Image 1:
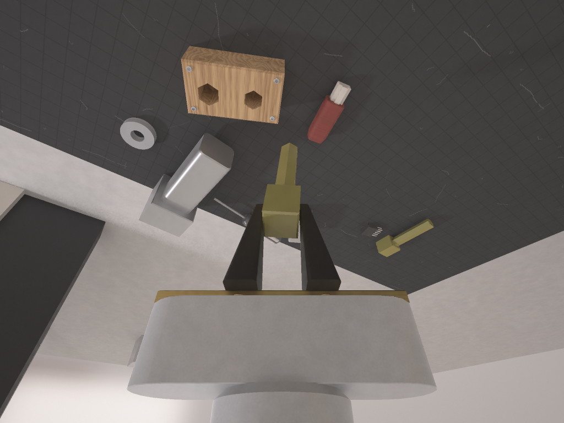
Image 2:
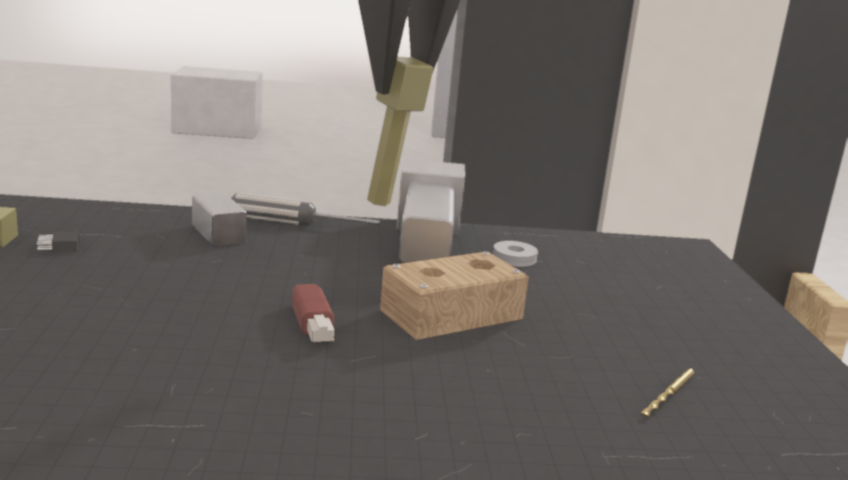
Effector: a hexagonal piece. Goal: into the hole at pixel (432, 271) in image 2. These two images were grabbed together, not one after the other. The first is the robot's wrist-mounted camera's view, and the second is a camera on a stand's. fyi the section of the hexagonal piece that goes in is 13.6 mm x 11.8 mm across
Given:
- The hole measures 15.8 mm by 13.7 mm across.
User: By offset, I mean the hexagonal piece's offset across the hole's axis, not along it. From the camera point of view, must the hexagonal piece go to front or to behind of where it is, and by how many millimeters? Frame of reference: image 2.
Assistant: To behind, 3.7 mm

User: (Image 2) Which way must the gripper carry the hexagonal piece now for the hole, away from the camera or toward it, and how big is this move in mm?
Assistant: Away from the camera, 3.7 mm.

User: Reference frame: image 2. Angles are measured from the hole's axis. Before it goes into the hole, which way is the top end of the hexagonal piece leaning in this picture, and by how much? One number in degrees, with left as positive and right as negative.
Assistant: -7.8°

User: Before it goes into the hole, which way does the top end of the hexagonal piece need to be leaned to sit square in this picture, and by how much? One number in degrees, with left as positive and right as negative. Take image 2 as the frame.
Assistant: 7.8°

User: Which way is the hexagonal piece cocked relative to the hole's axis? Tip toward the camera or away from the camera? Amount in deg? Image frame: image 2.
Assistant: away, 2.3°

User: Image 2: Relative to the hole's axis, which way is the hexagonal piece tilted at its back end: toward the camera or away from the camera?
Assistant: toward

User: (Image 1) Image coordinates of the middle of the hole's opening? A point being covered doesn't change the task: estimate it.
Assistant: (253, 100)

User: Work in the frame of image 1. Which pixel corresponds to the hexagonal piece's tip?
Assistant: (289, 150)

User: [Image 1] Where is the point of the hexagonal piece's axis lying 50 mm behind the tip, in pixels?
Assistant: (284, 190)

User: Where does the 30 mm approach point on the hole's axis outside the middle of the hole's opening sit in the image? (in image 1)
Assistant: (250, 120)

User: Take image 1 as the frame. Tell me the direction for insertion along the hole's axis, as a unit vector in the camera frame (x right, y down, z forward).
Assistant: [0.00, -0.74, 0.67]

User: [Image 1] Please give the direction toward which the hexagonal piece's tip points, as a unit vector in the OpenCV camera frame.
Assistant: [0.08, -0.66, 0.75]

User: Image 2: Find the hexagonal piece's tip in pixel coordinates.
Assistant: (378, 202)

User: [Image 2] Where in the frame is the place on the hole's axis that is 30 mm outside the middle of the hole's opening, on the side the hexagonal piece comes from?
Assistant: (436, 223)

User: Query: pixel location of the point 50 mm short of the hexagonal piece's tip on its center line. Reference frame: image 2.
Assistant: (397, 117)

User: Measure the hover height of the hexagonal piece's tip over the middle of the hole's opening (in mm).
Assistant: 40.9 mm

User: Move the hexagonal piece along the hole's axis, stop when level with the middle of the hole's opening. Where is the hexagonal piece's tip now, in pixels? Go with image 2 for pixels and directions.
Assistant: (373, 269)

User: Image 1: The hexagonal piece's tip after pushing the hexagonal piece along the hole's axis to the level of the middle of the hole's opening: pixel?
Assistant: (288, 122)

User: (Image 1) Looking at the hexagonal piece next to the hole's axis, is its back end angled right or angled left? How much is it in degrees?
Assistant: left, 5.0°

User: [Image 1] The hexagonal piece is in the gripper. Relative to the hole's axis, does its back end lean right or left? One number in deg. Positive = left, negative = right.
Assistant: 5.0
